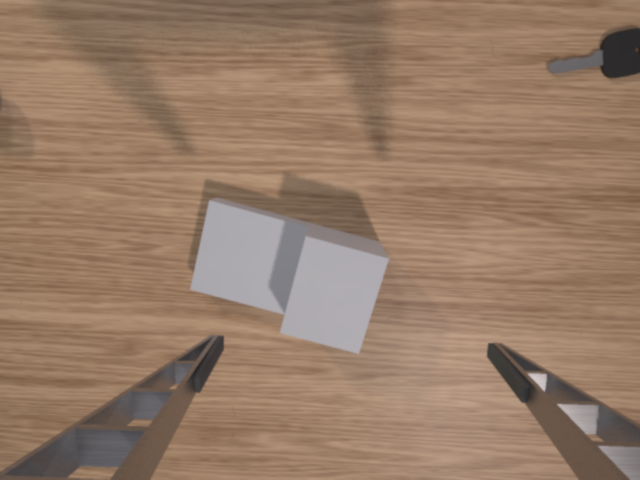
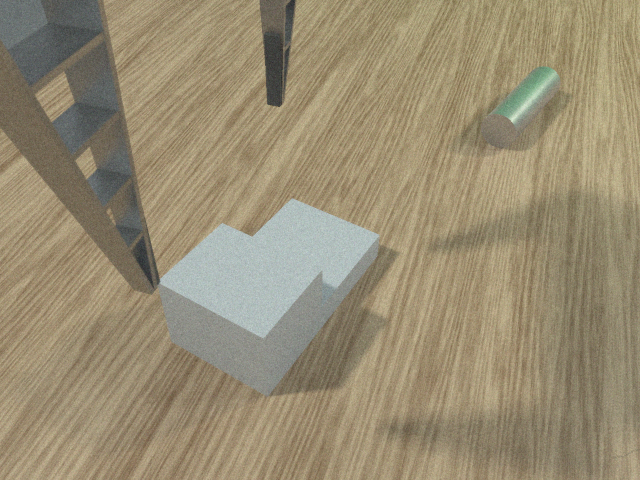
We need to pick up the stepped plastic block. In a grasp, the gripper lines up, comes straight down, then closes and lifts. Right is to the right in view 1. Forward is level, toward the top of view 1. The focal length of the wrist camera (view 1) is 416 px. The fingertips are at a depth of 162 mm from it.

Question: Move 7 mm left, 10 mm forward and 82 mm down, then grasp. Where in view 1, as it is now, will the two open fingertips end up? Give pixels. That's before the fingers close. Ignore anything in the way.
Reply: [246, 263] and [423, 267]

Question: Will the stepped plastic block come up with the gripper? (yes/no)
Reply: yes
